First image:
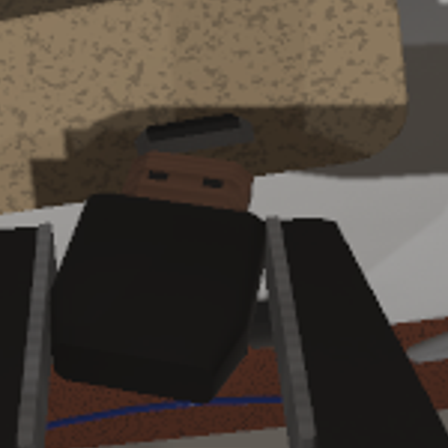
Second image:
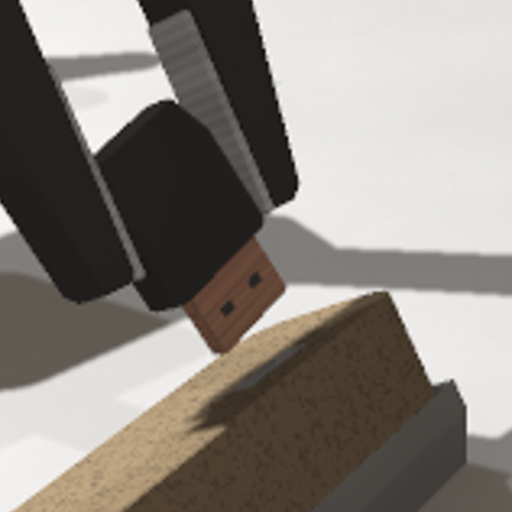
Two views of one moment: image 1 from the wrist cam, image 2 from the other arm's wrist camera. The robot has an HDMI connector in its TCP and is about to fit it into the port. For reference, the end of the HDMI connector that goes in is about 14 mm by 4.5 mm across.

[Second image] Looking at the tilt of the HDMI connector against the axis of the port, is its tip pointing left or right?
right
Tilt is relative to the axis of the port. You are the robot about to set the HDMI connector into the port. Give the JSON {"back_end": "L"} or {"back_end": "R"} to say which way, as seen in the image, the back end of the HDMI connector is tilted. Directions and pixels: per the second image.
{"back_end": "L"}
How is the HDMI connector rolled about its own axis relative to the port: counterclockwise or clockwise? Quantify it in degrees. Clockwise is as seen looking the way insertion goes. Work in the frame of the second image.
clockwise, 11 degrees
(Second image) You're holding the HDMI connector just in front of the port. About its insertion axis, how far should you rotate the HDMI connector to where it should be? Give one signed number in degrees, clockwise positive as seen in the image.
-11°
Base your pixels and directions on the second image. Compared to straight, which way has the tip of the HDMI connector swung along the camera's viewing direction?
Away from the camera
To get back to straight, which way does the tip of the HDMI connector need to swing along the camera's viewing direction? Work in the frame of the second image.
Toward the camera
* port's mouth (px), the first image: (193, 134)
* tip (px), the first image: (193, 169)
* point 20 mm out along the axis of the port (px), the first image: (193, 252)
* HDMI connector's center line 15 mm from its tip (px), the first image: (164, 264)
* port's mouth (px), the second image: (267, 367)
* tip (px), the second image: (247, 323)
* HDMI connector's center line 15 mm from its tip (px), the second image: (185, 228)
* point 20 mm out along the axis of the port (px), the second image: (201, 228)
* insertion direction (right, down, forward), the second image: [0.42, 0.89, 0.19]
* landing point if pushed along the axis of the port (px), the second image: (268, 367)
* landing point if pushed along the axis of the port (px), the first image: (193, 135)
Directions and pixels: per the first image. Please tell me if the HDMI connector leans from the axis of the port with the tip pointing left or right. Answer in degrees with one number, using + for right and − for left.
+12
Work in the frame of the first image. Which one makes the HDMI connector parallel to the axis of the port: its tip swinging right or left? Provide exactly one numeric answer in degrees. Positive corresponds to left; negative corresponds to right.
+12
